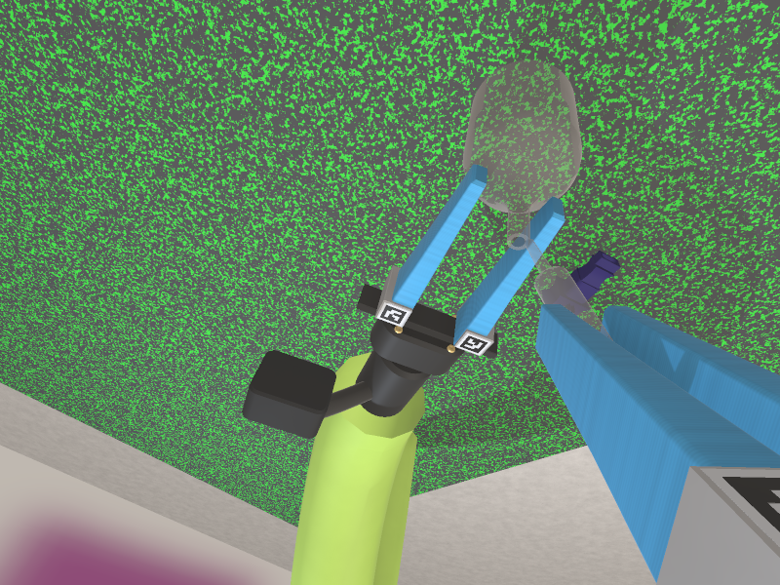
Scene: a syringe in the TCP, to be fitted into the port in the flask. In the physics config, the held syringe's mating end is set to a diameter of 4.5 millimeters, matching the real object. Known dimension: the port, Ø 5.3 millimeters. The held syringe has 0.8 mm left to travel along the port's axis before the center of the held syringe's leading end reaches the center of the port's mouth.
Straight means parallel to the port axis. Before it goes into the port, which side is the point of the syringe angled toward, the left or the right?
It's angled toward the left.
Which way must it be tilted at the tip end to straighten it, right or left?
right
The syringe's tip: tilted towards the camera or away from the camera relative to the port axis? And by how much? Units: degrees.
2° away
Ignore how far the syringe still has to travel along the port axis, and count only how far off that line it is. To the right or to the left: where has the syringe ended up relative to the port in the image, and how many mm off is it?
To the right, 4.0 mm
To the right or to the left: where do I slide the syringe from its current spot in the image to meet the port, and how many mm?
To the left, 4.0 mm
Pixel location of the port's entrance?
(518, 241)
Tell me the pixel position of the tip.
(529, 242)
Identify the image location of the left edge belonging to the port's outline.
(511, 242)
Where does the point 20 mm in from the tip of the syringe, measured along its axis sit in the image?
(549, 277)
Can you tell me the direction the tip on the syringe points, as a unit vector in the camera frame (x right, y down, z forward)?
[-0.13, -0.69, 0.72]
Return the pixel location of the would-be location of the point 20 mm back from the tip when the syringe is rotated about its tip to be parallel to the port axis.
(529, 280)
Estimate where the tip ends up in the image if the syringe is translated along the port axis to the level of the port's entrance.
(529, 241)
